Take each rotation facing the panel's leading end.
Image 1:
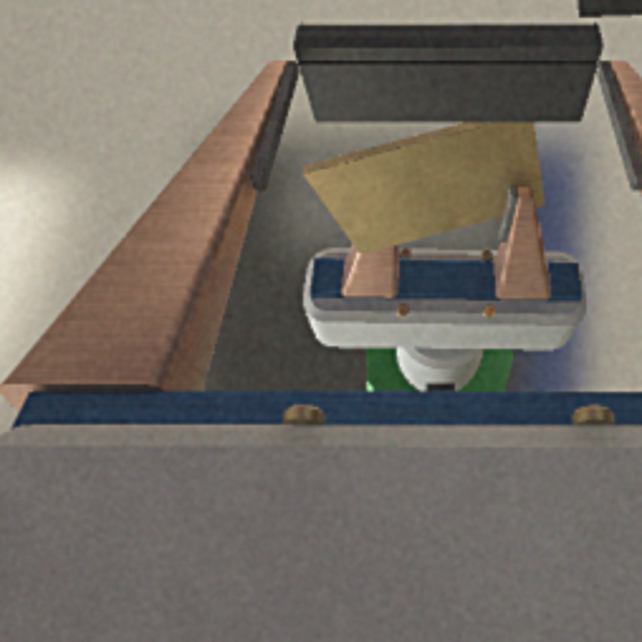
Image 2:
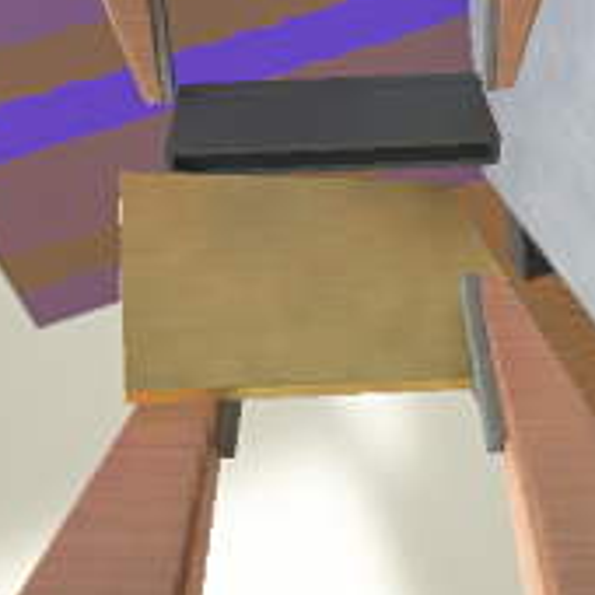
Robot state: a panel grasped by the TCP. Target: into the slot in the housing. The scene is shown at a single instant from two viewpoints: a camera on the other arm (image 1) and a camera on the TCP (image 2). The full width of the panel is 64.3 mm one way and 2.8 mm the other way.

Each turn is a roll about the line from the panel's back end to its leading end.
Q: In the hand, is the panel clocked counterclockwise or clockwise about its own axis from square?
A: counterclockwise

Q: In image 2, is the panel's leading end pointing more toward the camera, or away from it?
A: away
